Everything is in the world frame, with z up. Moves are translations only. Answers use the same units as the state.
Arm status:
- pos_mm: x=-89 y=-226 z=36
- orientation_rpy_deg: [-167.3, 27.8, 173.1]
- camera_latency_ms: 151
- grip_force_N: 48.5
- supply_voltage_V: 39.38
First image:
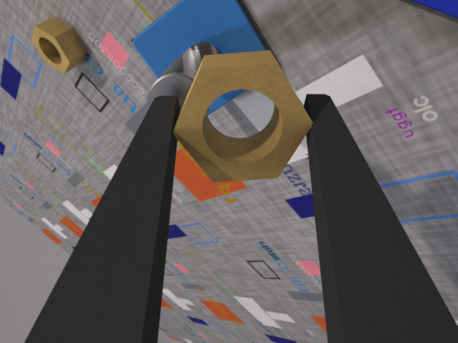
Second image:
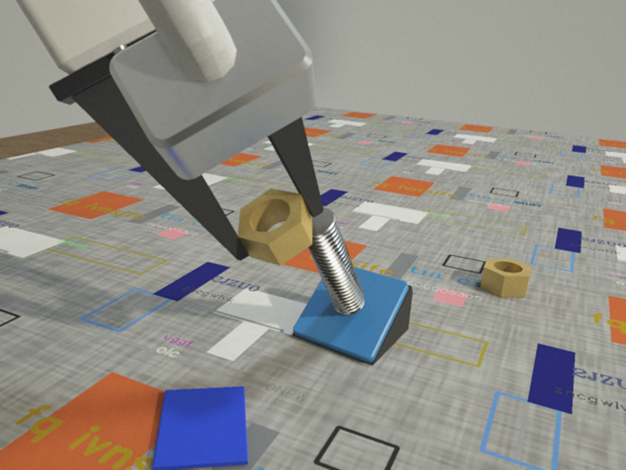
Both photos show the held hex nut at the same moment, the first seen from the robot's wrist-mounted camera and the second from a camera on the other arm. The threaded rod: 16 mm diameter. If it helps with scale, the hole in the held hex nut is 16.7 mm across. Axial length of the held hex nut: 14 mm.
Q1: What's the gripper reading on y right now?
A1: -226
